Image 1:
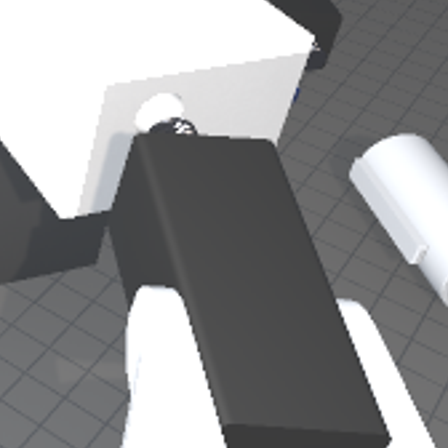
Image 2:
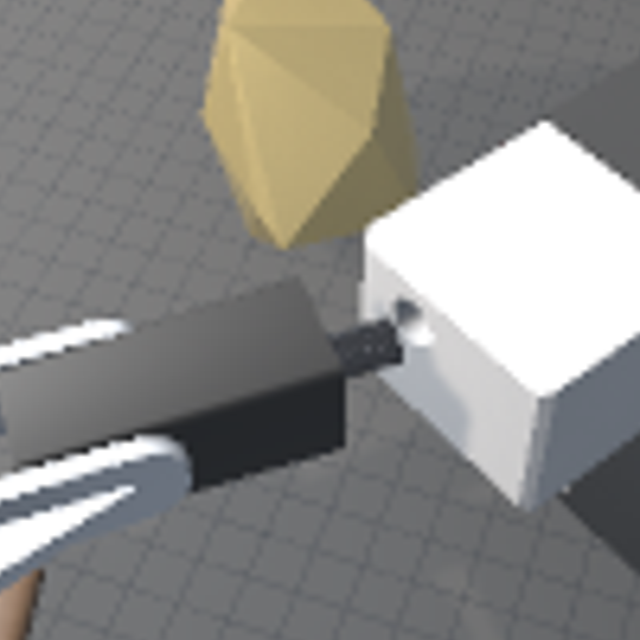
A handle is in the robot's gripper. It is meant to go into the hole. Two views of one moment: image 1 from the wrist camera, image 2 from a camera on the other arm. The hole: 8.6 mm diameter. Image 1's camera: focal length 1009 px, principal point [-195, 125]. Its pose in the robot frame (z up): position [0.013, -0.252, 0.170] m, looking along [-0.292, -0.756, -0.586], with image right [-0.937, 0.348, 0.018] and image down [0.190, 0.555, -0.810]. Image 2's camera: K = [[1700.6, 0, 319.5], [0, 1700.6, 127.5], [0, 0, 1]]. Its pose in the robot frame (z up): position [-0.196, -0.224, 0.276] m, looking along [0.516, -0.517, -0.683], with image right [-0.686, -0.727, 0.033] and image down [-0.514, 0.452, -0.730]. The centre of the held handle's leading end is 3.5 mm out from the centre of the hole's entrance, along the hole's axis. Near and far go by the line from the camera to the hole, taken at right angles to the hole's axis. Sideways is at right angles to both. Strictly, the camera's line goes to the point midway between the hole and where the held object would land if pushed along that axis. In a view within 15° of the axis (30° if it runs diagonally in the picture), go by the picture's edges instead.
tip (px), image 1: [170, 135]
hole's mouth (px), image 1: [159, 115]
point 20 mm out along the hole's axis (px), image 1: [236, 192]
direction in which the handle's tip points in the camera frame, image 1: [0.07, -0.64, 0.76]
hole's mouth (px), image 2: [411, 322]
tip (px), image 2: [394, 340]
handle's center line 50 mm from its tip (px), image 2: [74, 437]
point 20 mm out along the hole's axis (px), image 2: [310, 386]
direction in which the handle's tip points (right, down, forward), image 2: [0.94, -0.26, 0.21]
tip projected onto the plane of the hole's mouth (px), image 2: [412, 329]
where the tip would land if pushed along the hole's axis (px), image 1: [158, 122]
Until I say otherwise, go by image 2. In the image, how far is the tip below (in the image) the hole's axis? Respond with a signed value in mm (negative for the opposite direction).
+1
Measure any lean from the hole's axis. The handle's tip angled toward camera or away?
toward
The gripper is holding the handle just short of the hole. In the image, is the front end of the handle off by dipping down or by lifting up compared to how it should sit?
down
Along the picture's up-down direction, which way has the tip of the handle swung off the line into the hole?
Downward
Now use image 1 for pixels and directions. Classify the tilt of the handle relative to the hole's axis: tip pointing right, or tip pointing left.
right
